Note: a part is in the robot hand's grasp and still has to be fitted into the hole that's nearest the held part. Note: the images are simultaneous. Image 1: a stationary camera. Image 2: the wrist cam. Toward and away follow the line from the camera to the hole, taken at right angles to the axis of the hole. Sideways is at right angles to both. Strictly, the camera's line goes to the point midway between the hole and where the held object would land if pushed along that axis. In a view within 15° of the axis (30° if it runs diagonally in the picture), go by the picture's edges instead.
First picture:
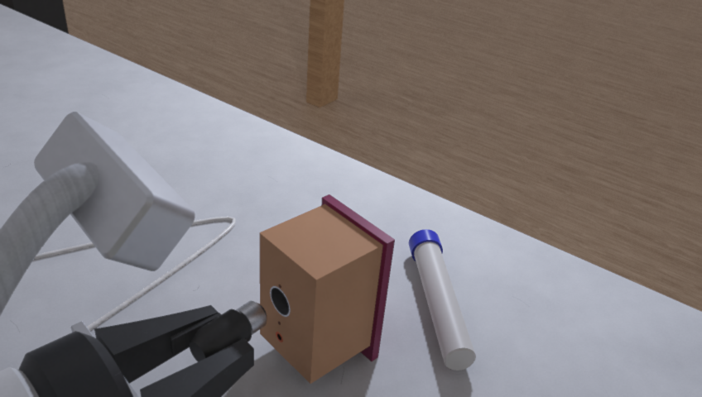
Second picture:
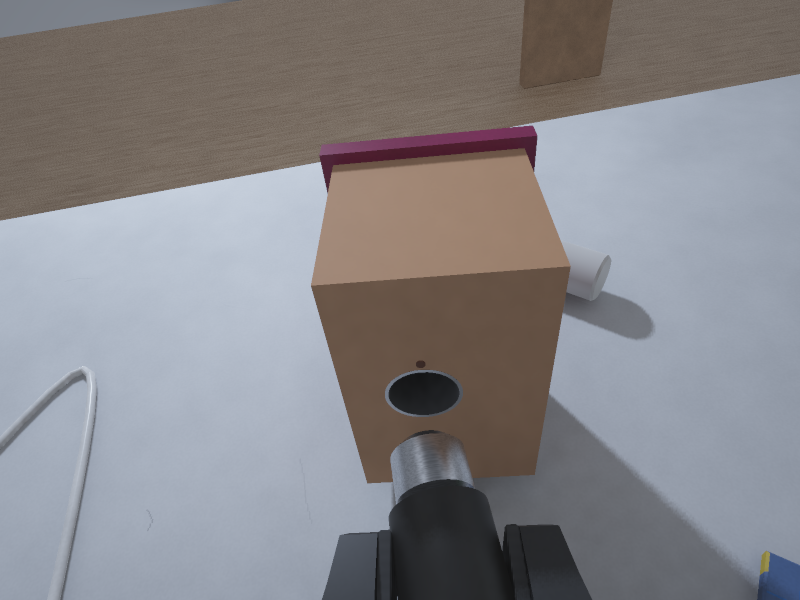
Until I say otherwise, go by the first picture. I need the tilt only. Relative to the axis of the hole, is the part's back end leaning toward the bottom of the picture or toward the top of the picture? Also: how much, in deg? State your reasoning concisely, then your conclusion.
Tip at [259, 311]
30 mm back along its center line: [213, 342]
If it were straight, that would be at [208, 338]
The difference has a component of 5.9 px toward the bottom of the picture
At about 2.09 px/mm, that's 5.9 / 2.09 = 2.8 mm
Its back end leans asin(2.8 / 30) = 5° that way, so its tip points toward the top of the picture
So: Down, 5 degrees
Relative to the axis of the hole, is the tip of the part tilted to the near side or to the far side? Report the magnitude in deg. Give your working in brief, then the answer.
Tip at [259, 311]
30 mm back along its center line: [213, 342]
If it were straight, that would be at [208, 338]
The difference has a component of 2.0 px to the near side
At about 0.73 px/mm, that's 2.0 / 0.73 = 2.7 mm
Its back end leans asin(2.7 / 30) = 5° that way, so its tip points to the far side
So: Far side, 5 degrees
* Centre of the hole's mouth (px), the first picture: [279, 301]
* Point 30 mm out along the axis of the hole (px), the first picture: [231, 327]
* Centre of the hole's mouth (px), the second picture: [423, 394]
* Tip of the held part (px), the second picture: [425, 445]
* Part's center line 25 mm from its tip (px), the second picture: [451, 575]
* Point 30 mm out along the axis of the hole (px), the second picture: [430, 532]
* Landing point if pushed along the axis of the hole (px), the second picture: [423, 394]
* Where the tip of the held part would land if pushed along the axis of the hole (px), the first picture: [279, 301]
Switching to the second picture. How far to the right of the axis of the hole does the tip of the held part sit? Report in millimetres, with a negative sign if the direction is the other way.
-0.1
